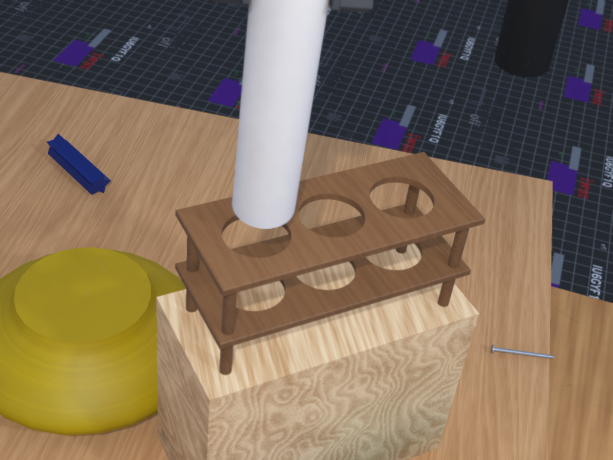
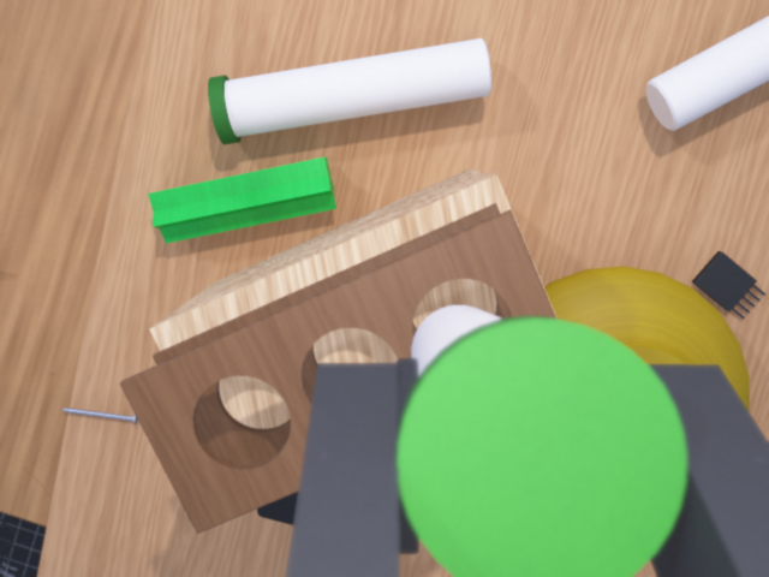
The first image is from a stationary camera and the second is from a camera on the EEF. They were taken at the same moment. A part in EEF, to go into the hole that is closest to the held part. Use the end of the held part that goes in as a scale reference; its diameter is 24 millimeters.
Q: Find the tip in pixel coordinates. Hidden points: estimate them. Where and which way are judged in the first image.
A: (263, 206)

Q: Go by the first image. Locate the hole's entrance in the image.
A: (256, 233)

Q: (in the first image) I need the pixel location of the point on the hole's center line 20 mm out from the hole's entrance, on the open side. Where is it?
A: (259, 193)

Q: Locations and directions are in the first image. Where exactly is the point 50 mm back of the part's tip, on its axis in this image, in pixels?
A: (275, 110)

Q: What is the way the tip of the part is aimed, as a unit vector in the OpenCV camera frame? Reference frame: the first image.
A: [-0.12, 0.63, 0.77]

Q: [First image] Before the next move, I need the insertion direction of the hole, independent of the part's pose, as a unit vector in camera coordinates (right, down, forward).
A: [-0.09, 0.75, 0.66]

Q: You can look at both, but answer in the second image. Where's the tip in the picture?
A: (458, 352)

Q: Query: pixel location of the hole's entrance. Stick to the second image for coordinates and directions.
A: (462, 328)

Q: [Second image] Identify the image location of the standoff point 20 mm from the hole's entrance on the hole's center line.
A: (470, 346)

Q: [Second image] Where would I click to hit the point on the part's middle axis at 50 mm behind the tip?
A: (477, 377)

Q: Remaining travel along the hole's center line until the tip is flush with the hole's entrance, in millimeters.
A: 11 mm

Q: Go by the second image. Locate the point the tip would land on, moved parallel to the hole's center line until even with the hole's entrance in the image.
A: (455, 341)

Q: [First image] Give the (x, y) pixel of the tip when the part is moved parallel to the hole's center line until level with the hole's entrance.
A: (261, 227)

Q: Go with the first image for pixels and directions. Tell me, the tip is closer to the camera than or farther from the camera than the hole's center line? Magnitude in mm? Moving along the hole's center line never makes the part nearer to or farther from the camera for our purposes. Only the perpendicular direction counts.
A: farther, 4 mm

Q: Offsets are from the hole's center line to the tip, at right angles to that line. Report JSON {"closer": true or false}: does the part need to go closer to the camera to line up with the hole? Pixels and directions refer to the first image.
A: {"closer": true}

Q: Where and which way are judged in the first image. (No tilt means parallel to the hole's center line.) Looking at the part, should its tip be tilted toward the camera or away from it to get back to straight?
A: toward

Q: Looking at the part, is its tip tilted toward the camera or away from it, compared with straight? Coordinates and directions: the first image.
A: away

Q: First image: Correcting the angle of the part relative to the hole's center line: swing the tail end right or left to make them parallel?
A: left

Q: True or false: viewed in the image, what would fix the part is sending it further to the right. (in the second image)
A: True
